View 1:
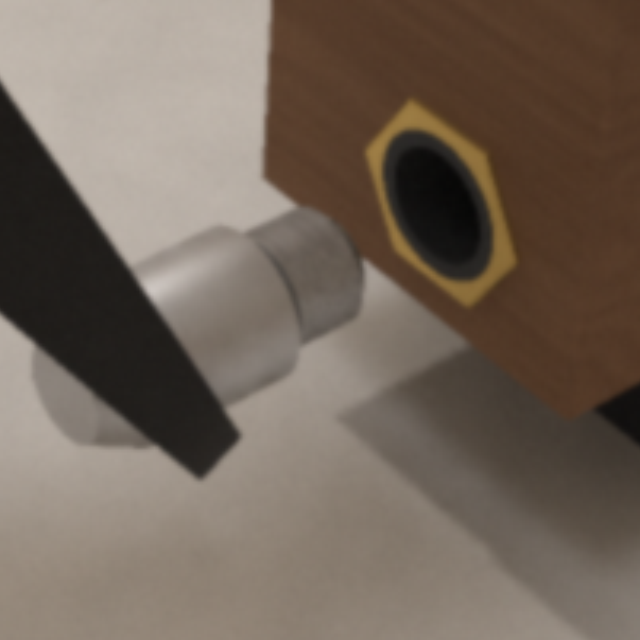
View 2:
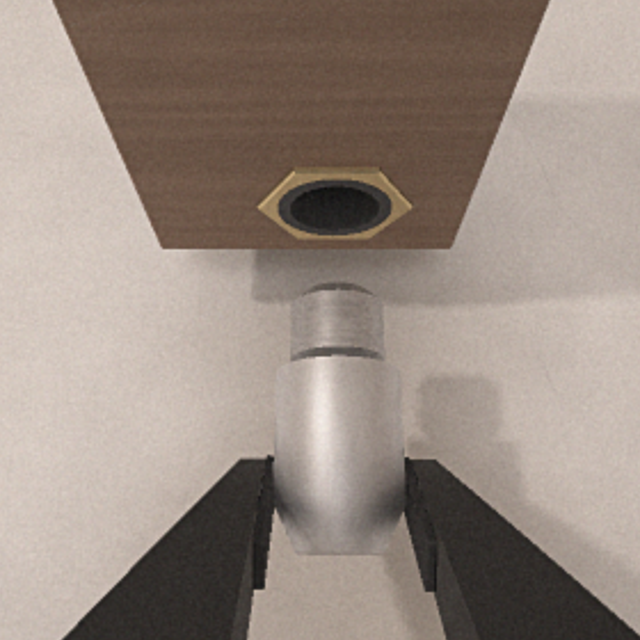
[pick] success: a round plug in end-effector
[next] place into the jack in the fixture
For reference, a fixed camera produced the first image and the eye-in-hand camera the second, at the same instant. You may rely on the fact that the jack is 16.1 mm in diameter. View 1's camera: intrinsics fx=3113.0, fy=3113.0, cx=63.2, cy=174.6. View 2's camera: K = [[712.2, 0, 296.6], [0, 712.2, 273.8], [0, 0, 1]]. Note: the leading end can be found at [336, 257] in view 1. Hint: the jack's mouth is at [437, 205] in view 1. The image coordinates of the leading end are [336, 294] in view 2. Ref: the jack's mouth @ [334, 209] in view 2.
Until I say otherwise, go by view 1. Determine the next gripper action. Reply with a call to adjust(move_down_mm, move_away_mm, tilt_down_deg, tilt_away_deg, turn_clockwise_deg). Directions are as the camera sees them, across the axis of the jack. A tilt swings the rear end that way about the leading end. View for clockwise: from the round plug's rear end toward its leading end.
adjust(-0.2, 0.2, 0, 0, 0)
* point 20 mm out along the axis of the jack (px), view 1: [313, 267]
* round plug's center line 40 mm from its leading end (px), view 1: [71, 390]
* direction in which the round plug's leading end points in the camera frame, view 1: [0.81, -0.37, 0.46]
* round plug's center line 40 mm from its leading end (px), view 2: [339, 546]
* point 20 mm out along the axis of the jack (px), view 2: [335, 313]
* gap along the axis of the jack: 16.6 mm
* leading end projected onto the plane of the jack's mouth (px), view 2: [336, 209]
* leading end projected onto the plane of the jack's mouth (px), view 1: [438, 206]
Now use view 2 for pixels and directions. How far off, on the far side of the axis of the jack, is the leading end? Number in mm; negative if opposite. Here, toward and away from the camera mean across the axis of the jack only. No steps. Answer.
0.0
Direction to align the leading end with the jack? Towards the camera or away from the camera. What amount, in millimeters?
0.0 mm
